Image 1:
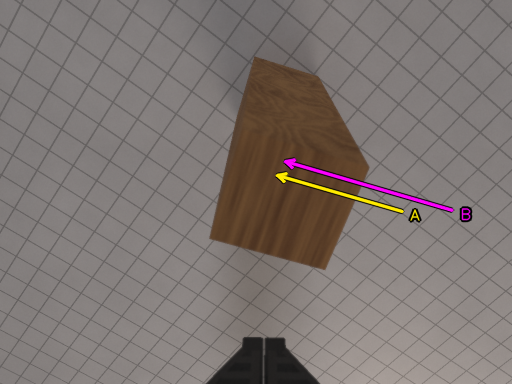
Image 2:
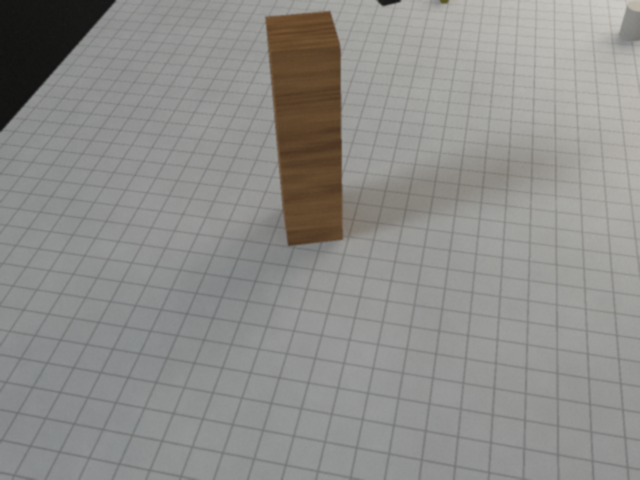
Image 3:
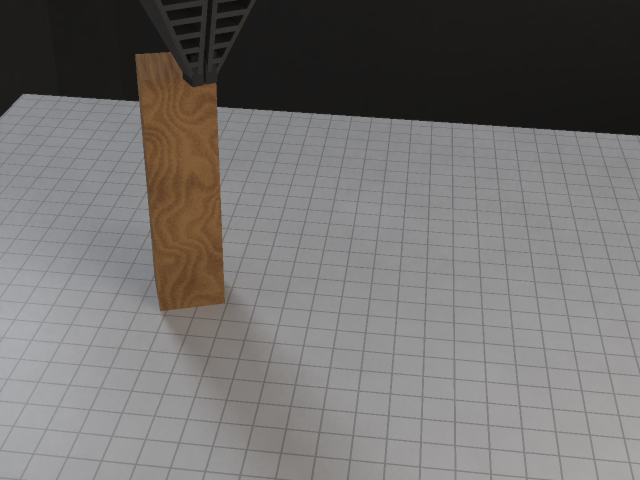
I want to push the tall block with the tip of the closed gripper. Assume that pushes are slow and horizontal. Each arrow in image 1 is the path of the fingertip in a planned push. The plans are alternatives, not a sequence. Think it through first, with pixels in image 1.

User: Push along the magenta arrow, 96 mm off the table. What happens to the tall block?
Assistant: Center of mass: (279, 133)
Path: (451, 210) to (285, 161)
The push is 96 mm up, and the edge of the base is 17 mm past the center of mass.
Tipping takes table friction over about 0.2, and most tables have more.
Answer: It starts to tip over.

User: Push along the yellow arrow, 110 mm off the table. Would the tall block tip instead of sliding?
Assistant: Center of mass: (279, 133)
Path: (402, 211) to (277, 175)
The push is 110 mm up, and the edge of the base is 17 mm past the center of mass.
Tipping takes table friction over about 0.2, and most tables have more.
Answer: Yes.
